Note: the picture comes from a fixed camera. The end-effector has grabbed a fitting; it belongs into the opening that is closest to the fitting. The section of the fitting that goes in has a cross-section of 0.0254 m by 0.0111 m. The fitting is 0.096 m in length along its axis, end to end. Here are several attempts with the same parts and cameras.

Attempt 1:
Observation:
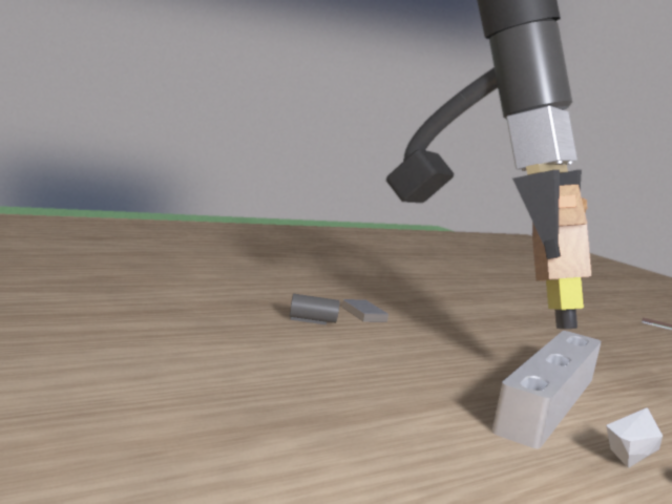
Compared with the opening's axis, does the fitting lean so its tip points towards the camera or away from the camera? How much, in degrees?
Towards, 11 degrees
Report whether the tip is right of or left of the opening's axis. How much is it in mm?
Right, 1 mm
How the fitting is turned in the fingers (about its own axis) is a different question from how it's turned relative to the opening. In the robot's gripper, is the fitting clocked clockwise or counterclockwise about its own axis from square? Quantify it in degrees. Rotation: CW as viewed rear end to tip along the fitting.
Counterclockwise, 26 degrees
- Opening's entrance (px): (558, 359)
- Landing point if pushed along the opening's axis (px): (559, 361)
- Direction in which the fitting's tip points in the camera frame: [0.07, 1.00, -0.07]

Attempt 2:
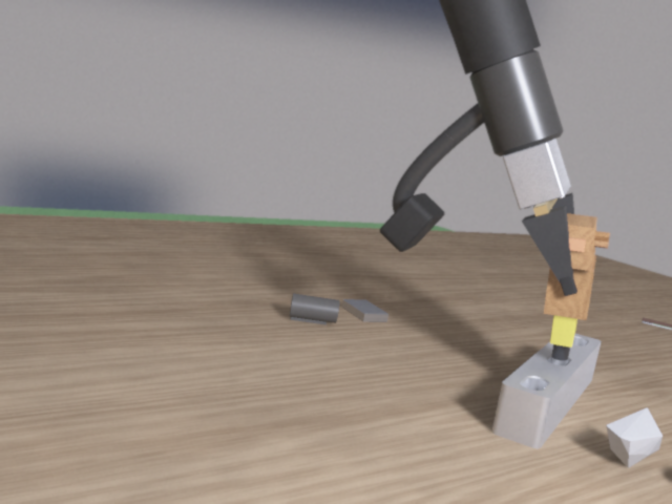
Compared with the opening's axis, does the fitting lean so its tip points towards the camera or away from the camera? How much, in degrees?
Away, 4 degrees
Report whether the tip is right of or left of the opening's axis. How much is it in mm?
Right, 1 mm
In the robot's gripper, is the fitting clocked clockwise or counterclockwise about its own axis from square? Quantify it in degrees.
0 degrees
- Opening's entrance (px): (558, 359)
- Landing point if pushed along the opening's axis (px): (559, 360)
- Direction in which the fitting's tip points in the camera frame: [-0.07, 0.97, 0.23]
